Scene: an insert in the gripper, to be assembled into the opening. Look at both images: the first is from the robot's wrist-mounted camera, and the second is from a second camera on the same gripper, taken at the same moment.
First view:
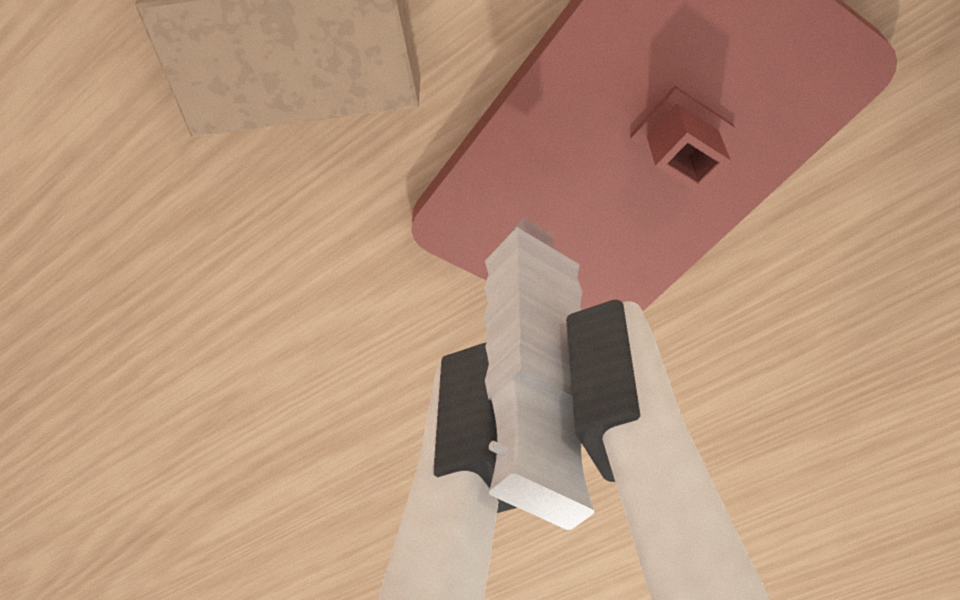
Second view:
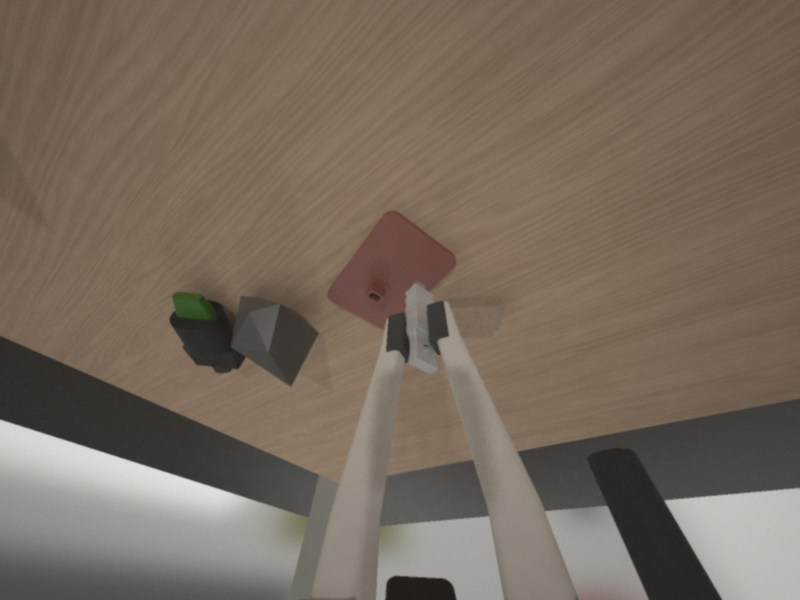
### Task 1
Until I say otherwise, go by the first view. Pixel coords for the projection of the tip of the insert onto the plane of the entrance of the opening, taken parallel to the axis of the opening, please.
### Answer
(530, 227)
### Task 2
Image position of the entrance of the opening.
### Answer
(693, 163)
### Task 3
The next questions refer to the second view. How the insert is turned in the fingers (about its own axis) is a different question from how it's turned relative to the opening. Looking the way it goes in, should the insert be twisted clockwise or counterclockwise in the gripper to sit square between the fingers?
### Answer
It should be twisted clockwise in the gripper.
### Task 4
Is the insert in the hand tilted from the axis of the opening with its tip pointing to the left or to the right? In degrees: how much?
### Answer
Left, 2°
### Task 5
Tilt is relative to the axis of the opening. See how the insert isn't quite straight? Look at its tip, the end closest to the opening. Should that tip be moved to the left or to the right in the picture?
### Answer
Right
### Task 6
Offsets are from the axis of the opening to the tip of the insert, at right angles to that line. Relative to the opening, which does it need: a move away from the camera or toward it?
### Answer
away
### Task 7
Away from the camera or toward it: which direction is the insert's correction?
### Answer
Away from the camera.
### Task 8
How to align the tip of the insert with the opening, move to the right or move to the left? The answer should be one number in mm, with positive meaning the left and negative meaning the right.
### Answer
27
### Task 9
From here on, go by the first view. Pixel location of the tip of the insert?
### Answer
(531, 233)
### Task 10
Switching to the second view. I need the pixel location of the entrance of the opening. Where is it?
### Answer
(374, 297)
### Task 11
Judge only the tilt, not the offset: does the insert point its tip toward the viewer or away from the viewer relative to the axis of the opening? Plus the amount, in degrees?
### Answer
Toward, 1°
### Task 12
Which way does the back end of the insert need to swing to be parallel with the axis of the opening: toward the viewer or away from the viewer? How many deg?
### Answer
Toward, 1°
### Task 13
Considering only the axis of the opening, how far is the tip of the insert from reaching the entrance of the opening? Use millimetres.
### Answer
2 mm
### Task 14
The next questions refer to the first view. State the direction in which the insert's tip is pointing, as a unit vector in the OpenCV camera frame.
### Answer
[0.02, -0.66, 0.75]
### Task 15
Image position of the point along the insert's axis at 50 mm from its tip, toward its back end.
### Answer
(540, 452)
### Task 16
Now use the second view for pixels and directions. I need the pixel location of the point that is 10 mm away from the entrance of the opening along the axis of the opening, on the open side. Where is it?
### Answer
(372, 307)
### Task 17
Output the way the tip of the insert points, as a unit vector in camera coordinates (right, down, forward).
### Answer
[0.02, -0.66, 0.75]
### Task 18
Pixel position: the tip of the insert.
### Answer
(418, 285)
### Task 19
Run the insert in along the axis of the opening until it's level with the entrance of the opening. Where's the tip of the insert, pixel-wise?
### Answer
(418, 283)
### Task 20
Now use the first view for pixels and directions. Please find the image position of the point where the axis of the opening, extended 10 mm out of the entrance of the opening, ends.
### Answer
(705, 198)
